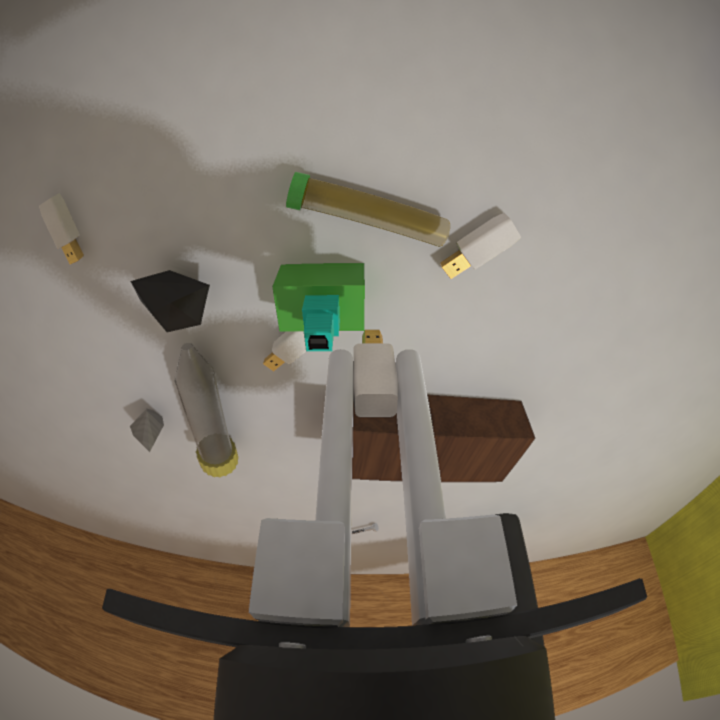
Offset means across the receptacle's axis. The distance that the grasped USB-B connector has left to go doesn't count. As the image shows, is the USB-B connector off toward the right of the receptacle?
Yes
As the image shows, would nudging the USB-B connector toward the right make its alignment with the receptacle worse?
Yes
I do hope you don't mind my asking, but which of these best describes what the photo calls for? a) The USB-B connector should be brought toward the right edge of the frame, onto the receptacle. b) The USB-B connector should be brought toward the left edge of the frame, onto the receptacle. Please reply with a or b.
b
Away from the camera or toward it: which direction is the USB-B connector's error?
Toward the camera.
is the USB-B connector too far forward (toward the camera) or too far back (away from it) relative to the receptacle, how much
too far forward, 5.3 mm
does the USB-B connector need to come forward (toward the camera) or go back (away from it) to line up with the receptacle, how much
back, 5.3 mm
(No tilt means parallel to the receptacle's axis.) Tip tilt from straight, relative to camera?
7° away from the camera.
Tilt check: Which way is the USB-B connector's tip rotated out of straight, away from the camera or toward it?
The tip is rotated 7° away from the camera.
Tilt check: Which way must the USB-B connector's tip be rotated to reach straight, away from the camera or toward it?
The tip must be rotated 7° toward the camera.
